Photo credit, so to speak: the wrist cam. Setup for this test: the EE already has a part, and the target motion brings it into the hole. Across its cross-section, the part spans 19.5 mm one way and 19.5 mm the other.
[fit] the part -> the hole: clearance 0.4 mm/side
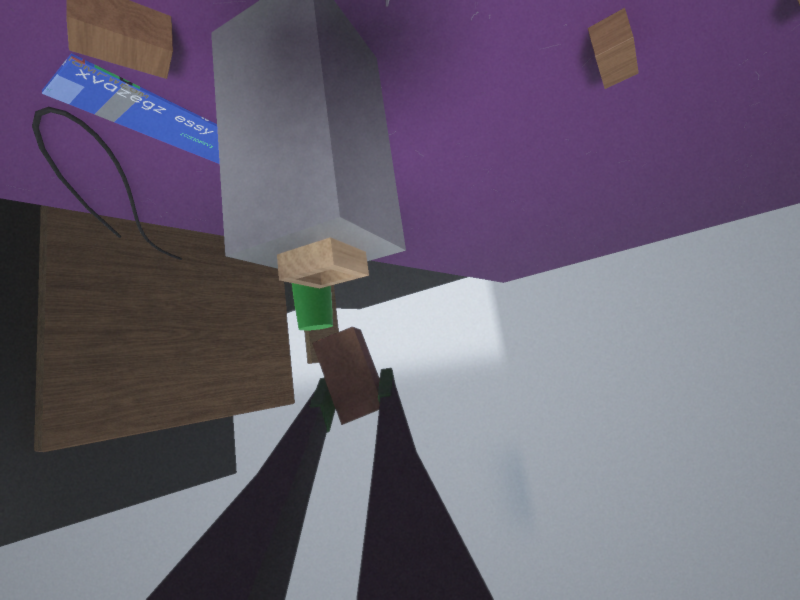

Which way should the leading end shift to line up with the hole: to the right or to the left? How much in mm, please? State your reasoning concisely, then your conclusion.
Leading end at (337, 335), hole at (325, 277)
Gap along the axis ≈ 28.6 mm
Pushed straight in, it lands at (330, 276)
Its miss has a component of 5.1 px to the right
Scale that way ≈ 2.11 px/mm
Offset = 5.1 / 2.11 = 2.4 mm
=> 2.4 mm left
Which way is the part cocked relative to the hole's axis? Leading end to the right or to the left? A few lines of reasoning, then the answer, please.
Leading end at (337, 335)
30 mm back along its center line: (360, 397)
If it were straight, that would be at (345, 401)
The difference has a component of 15.7 px to the right
At about 2.24 px/mm, that's 15.7 / 2.24 = 7.0 mm
Its back end leans asin(7.0 / 30) = 13° that way, so its leading end points to the left
=> left
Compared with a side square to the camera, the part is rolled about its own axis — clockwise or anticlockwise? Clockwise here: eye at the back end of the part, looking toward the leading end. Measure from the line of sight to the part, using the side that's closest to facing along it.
anticlockwise
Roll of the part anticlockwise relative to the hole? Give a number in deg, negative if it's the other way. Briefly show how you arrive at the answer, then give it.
Across its leading end, its midline runs from (318, 343) to (356, 327)
Matched to the hole, that would run from (321, 343) to (354, 327)
So it's rolled about 20° clockwise
=> -20
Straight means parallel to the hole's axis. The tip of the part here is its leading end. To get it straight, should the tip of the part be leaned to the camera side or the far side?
Lean it 2° to the camera side.
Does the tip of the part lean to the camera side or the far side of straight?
It leans to the far side, by 2°.
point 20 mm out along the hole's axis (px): (330, 318)
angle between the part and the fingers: 62°
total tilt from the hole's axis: 14°
